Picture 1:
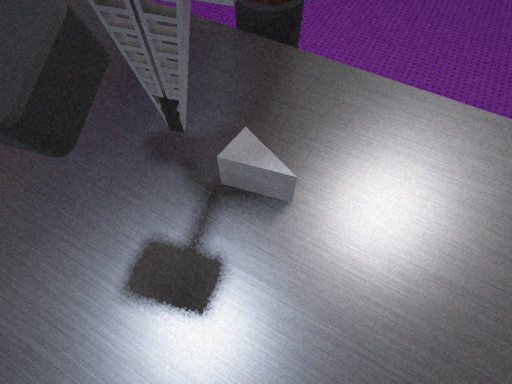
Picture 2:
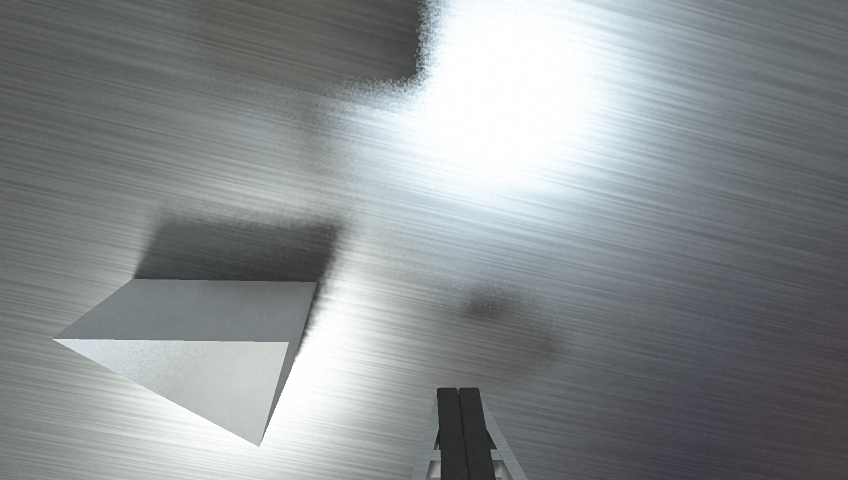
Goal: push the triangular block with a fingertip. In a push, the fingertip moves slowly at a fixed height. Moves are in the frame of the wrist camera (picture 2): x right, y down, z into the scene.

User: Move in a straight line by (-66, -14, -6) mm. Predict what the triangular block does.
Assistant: It slides along with almost no turn.
